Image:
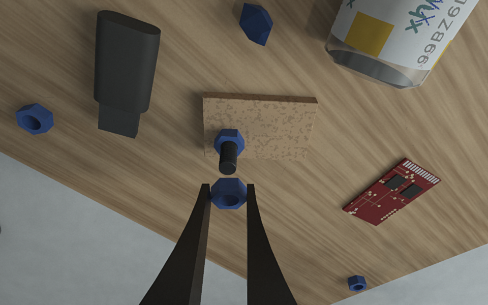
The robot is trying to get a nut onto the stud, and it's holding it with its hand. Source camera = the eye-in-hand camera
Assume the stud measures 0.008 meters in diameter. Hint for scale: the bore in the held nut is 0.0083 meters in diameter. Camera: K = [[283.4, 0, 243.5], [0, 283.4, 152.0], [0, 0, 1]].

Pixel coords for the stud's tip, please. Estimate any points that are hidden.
(227, 168)
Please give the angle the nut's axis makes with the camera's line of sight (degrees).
54°
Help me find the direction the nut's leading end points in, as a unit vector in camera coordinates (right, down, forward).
[-0.03, -0.73, 0.68]
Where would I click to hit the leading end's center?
(228, 186)
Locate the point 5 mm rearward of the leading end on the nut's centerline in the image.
(228, 196)
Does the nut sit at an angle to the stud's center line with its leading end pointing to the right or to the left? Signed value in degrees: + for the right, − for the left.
-3
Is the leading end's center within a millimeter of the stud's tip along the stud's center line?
No
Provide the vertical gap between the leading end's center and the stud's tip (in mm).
8.4 mm
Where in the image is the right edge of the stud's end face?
(236, 169)
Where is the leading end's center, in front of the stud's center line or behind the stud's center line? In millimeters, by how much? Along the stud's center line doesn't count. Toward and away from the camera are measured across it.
Behind, 2.3 mm
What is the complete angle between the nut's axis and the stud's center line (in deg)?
10°
